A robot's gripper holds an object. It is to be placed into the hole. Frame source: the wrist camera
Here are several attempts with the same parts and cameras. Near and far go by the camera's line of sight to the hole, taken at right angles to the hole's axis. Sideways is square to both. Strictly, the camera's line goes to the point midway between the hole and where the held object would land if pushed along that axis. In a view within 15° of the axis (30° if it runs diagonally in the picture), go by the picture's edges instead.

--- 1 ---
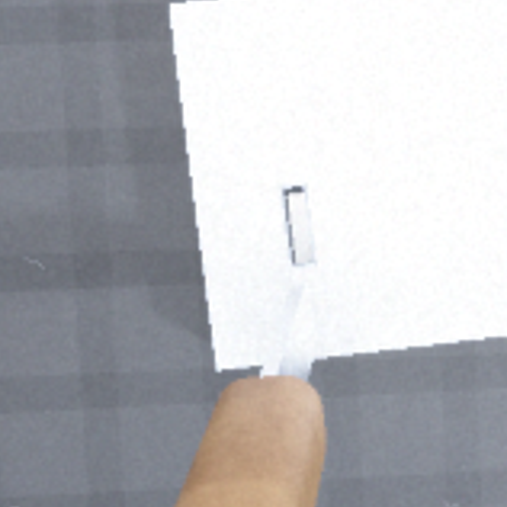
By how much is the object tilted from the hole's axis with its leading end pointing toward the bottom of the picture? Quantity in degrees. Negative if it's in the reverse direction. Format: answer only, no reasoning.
-17
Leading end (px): [307, 303]
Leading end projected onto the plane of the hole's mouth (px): [307, 302]

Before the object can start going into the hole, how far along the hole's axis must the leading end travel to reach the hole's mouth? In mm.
Unclear when looking along the axis: roughly 0 to 15 mm. A side view would settle it.

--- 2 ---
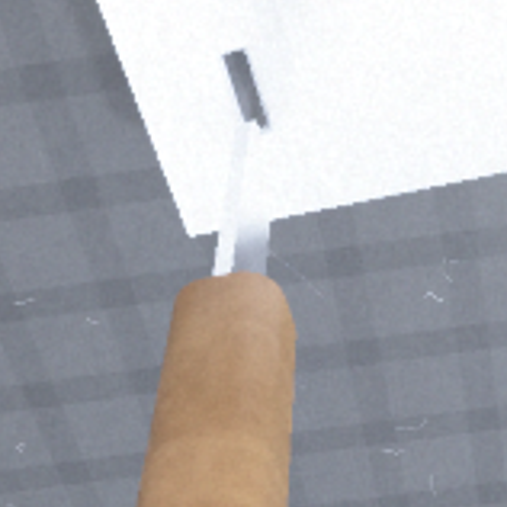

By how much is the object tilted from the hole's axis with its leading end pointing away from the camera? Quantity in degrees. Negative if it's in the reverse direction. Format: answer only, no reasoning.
-1
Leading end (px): [257, 136]
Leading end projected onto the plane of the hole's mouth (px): [258, 126]
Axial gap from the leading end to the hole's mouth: 3.5 mm

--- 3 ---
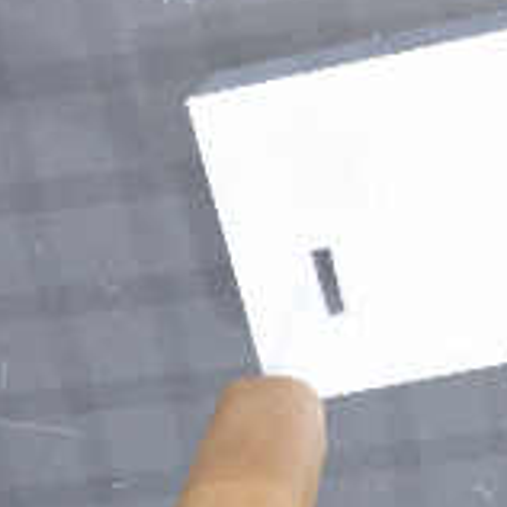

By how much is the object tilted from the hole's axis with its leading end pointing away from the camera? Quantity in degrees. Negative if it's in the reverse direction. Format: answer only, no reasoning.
0
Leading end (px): [307, 303]
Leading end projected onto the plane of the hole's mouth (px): [320, 257]
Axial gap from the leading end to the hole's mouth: 26.6 mm

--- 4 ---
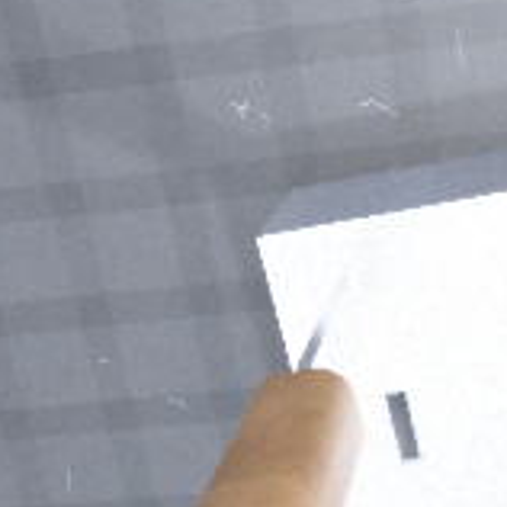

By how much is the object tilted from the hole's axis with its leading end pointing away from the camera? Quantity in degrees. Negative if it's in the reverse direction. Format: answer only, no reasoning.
0
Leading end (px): [358, 294]
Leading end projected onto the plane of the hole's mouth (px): [361, 289]
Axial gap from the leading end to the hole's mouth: 2.7 mm

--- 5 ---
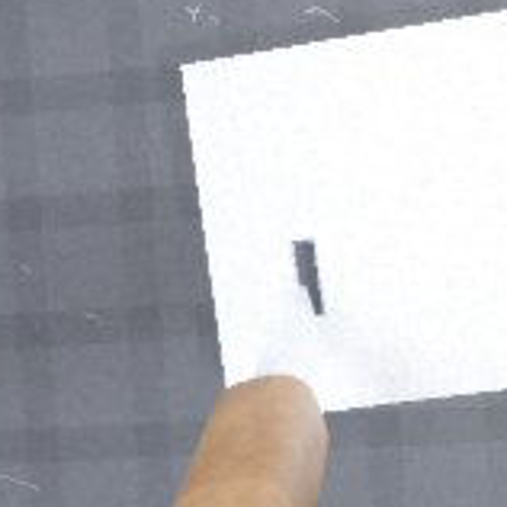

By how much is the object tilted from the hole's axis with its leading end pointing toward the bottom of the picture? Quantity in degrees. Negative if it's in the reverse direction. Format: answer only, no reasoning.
-19
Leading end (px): [307, 303]
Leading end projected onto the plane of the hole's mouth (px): [310, 303]

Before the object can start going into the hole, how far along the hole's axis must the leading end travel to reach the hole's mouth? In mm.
Unclear when looking along the axis: roughly 0 to 13 mm. A side view would settle it.

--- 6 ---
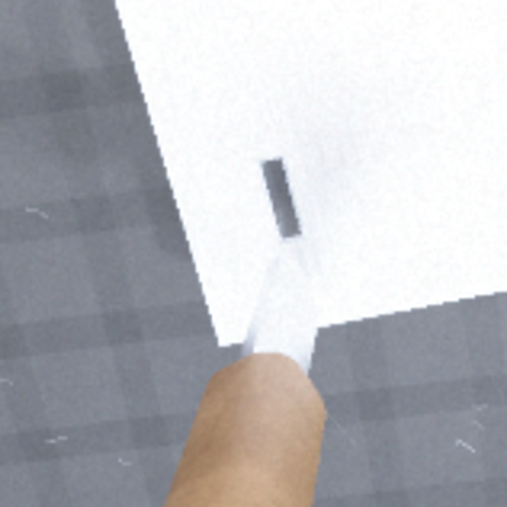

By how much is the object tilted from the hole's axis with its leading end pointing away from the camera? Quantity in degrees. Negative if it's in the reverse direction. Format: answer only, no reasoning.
-1
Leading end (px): [298, 271]
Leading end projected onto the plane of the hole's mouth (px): [298, 270]
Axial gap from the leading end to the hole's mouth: 0.4 mm

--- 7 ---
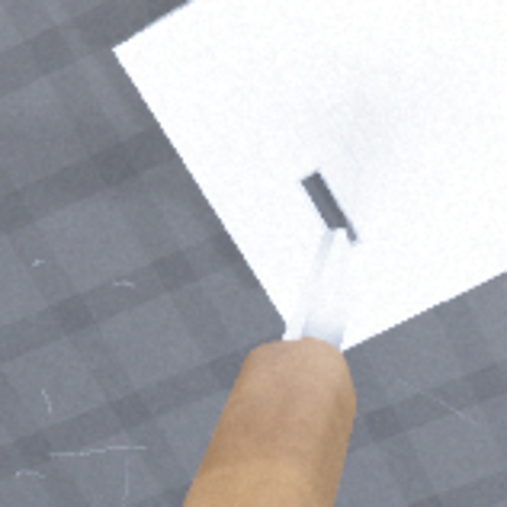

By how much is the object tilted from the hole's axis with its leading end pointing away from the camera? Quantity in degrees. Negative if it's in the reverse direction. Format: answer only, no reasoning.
-4
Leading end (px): [345, 246]
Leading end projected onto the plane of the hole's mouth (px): [347, 239]
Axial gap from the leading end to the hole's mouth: 3.7 mm

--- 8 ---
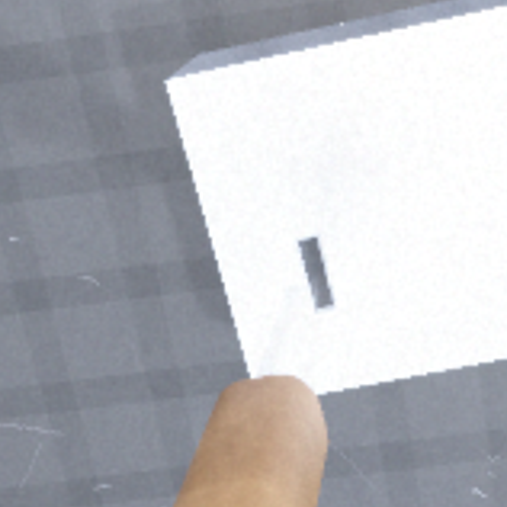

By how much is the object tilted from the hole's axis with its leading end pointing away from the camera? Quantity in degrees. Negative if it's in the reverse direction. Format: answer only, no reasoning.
0
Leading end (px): [307, 303]
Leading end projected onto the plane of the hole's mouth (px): [315, 274]
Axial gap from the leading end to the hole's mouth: 15.8 mm
